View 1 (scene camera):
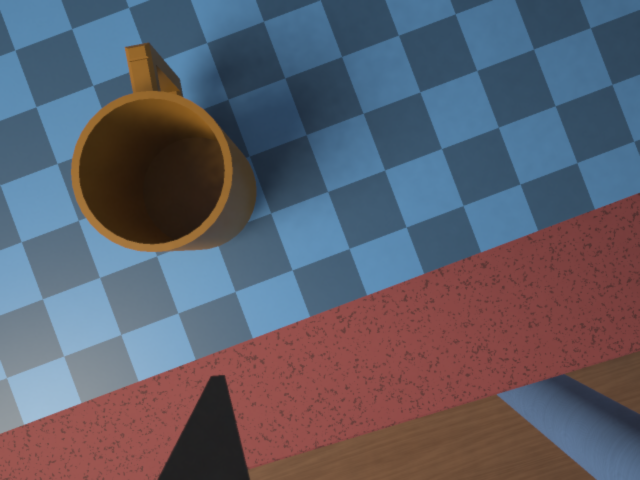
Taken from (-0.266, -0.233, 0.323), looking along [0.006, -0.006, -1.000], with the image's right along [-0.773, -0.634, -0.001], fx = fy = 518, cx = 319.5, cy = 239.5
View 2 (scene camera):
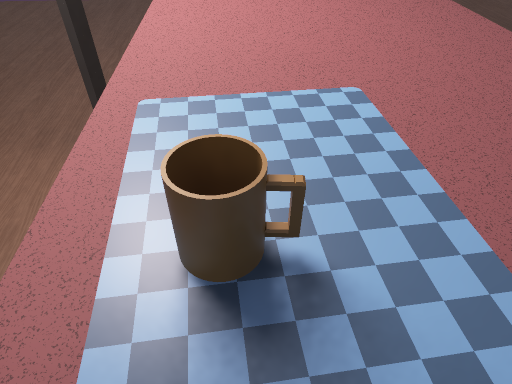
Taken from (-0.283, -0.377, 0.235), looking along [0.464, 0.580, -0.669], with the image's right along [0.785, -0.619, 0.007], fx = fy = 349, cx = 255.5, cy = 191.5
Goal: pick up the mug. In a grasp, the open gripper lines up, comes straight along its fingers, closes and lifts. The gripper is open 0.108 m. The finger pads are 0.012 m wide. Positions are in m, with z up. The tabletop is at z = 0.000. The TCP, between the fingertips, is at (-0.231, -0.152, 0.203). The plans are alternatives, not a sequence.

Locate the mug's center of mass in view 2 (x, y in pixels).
(227, 214)

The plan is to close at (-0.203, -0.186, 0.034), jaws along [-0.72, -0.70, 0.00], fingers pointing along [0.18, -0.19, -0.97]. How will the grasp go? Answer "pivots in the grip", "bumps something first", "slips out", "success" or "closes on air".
slips out

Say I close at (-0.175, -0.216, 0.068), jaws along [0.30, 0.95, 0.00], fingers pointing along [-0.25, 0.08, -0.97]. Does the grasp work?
Yes

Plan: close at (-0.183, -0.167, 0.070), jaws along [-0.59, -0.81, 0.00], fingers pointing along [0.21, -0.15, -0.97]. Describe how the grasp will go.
A finger hits the mug on the way in.
